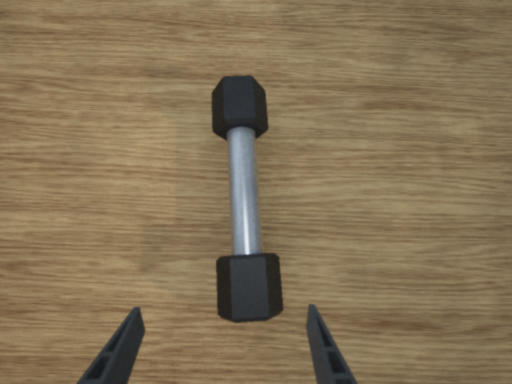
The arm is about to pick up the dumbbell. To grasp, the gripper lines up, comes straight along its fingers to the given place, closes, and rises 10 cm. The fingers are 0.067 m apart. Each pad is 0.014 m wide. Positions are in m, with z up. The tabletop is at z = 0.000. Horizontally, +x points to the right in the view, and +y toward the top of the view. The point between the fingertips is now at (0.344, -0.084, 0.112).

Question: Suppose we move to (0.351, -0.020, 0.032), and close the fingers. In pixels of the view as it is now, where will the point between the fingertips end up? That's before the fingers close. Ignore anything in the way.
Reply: (245, 203)

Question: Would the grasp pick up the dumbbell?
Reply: No

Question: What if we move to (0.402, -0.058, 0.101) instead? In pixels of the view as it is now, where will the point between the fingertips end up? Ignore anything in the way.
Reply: (351, 252)

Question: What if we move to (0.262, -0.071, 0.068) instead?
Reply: (89, 276)

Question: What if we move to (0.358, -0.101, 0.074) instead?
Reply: (257, 336)

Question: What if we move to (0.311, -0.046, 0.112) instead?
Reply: (152, 223)

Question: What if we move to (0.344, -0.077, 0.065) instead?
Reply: (232, 287)

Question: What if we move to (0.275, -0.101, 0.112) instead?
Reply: (46, 364)

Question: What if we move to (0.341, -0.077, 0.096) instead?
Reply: (221, 293)
